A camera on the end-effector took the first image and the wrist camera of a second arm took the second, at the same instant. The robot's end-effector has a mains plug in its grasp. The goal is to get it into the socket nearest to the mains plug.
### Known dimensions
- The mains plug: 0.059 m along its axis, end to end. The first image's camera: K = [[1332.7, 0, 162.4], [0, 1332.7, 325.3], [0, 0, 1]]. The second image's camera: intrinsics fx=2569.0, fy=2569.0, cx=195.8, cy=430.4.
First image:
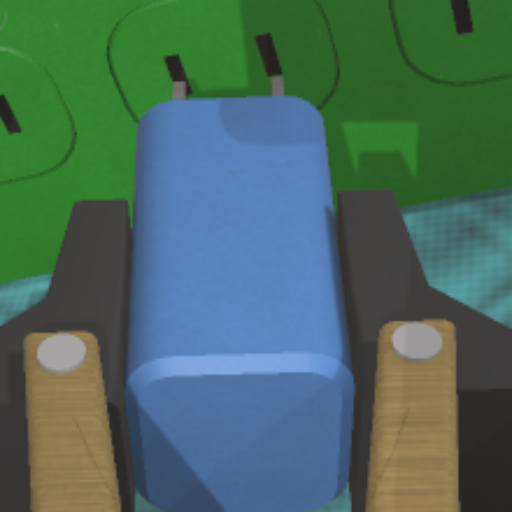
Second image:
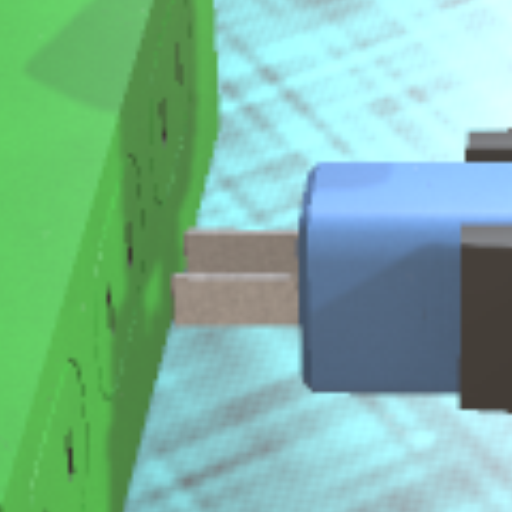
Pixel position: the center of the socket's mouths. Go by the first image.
[223, 65]

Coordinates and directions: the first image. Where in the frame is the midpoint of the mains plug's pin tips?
[228, 97]

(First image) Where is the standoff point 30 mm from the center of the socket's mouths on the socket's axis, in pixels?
[215, 218]

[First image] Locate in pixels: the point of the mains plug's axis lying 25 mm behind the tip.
[232, 222]

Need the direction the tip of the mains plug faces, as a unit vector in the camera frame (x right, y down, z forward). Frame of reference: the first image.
[0.01, -0.71, 0.70]

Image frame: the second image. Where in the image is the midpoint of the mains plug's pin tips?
[178, 276]

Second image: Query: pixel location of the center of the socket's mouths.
[119, 277]

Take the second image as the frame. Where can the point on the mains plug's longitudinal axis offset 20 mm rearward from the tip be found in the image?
[341, 277]

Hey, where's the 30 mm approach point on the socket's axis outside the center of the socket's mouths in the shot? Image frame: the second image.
[362, 293]

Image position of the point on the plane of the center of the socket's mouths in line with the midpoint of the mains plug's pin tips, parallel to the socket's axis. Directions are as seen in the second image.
[121, 272]

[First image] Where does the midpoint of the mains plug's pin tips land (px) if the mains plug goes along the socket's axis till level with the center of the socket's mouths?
[229, 64]

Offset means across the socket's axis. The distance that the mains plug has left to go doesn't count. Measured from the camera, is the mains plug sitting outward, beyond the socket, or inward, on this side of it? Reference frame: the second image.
Outward

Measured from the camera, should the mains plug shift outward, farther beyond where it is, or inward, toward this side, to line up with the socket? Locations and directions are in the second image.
Inward

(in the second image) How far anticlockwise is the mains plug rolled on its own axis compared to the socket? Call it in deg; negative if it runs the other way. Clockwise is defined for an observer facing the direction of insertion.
-15

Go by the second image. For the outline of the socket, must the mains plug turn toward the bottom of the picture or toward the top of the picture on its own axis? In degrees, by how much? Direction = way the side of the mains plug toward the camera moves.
down, 15 degrees

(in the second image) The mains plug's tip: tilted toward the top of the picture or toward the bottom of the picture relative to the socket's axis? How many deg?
down, 3 degrees

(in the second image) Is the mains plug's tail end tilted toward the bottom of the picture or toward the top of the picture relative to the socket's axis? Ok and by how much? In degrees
up, 3 degrees

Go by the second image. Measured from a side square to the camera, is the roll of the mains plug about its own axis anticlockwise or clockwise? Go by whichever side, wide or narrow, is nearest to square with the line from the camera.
anticlockwise

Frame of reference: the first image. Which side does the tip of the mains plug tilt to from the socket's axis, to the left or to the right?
left

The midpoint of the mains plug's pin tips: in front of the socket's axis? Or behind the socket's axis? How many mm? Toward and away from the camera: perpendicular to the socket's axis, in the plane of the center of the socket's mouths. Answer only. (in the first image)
in front, 0.3 mm

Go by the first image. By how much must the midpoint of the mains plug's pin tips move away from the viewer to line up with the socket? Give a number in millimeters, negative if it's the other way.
+0.3
